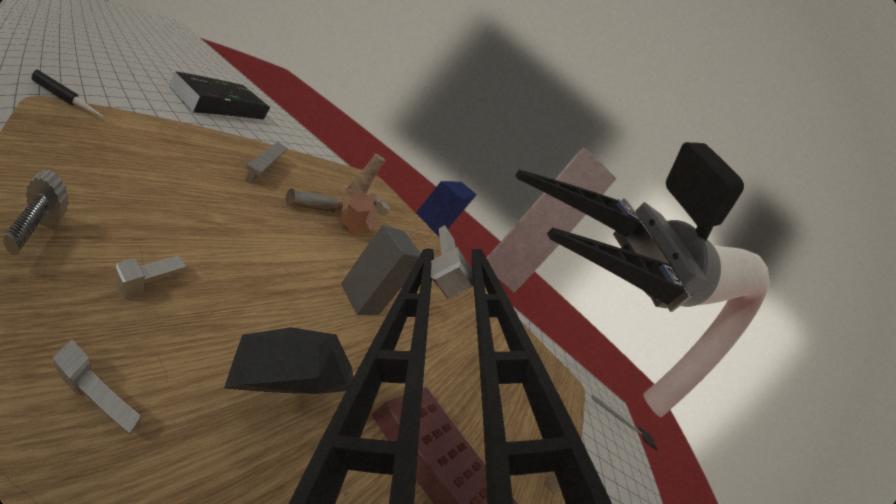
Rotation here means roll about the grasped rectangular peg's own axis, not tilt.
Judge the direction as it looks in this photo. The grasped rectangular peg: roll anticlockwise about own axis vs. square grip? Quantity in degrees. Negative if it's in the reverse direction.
+30
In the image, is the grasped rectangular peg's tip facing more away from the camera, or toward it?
away
